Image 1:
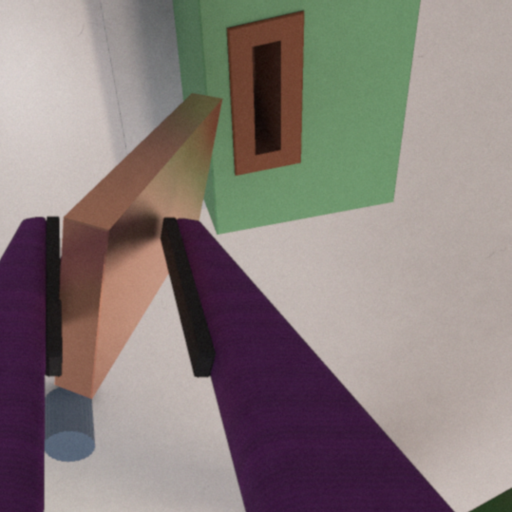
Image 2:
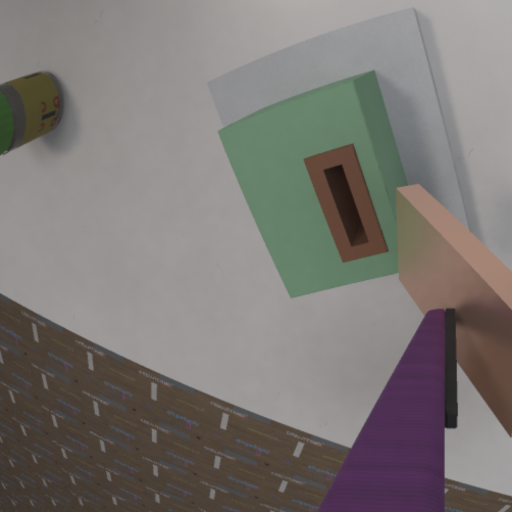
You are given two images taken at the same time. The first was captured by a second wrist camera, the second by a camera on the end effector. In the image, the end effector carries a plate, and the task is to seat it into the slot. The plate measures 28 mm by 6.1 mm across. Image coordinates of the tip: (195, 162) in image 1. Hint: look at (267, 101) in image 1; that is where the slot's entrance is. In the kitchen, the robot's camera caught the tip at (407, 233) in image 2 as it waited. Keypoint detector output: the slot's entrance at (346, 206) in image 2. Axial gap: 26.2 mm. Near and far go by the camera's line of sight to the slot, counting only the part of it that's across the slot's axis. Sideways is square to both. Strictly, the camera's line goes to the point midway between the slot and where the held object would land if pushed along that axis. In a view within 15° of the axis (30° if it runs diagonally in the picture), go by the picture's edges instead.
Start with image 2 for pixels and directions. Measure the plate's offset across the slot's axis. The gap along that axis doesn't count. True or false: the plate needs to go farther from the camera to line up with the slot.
True
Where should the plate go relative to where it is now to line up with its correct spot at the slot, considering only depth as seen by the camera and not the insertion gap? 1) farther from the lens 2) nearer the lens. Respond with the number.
1
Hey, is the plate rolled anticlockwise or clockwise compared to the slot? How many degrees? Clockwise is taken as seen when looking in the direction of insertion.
Clockwise, 14.1 deg
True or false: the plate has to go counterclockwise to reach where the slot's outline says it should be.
True.
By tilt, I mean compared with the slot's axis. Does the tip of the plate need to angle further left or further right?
Further right
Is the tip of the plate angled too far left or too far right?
Too far left
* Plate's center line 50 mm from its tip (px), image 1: (103, 282)
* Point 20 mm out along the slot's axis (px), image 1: (294, 139)
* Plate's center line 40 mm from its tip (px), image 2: (483, 324)
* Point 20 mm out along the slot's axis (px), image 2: (332, 232)
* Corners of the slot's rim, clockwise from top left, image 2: (323, 169), (341, 164), (369, 242), (351, 246)
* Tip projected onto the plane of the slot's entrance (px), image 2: (414, 199)
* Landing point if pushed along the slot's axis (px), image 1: (174, 108)
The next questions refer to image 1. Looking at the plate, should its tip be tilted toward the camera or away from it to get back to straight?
toward
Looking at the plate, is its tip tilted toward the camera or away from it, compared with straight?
away
